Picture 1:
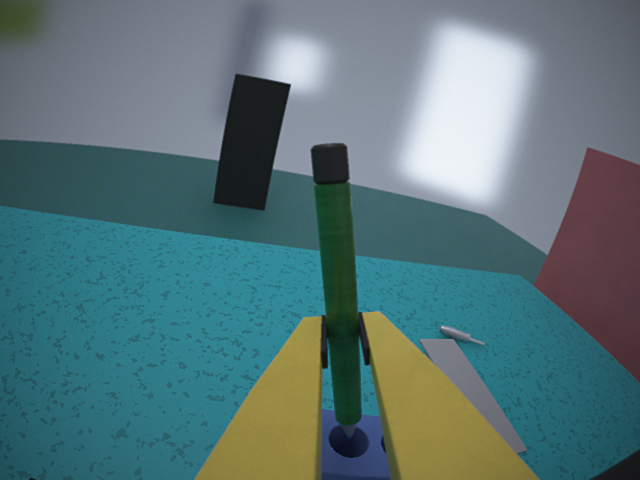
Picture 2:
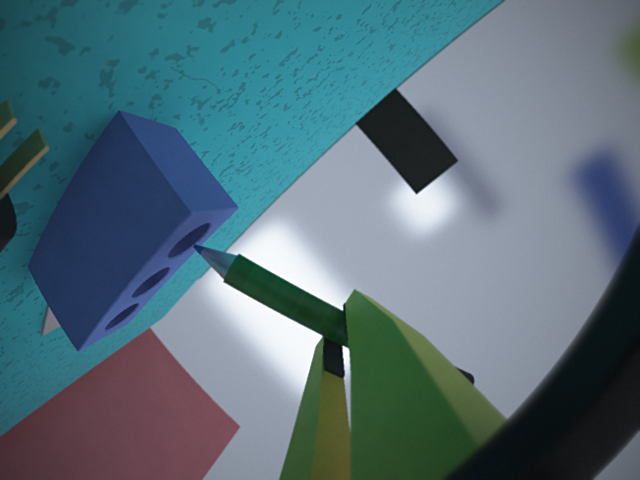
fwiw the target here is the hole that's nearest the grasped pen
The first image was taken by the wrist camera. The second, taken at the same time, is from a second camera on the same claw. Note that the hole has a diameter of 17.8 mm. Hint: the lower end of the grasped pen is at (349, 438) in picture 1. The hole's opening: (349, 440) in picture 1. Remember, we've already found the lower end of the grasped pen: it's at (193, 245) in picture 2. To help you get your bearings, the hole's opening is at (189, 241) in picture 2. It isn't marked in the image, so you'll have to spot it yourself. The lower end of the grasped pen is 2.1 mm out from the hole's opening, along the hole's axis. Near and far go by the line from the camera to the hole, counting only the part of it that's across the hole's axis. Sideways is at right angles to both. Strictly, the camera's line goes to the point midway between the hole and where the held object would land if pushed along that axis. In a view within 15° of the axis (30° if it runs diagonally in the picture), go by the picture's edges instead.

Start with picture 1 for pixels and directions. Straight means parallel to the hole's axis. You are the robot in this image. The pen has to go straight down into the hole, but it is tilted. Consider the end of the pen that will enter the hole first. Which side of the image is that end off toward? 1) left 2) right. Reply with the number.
2
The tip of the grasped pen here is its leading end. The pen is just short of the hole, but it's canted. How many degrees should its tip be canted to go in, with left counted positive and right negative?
+21°
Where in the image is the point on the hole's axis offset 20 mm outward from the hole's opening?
(364, 414)
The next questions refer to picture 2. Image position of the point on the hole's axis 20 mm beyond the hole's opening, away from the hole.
(228, 289)
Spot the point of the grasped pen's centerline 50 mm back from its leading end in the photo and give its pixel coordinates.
(327, 320)
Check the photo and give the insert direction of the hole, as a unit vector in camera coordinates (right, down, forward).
[-0.65, -0.76, -0.02]
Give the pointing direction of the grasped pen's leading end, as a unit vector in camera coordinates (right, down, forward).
[-0.86, -0.49, -0.10]
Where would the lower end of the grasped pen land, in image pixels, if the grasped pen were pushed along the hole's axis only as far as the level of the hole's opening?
(190, 240)
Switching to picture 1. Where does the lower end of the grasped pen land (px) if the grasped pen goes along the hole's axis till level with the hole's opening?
(348, 440)
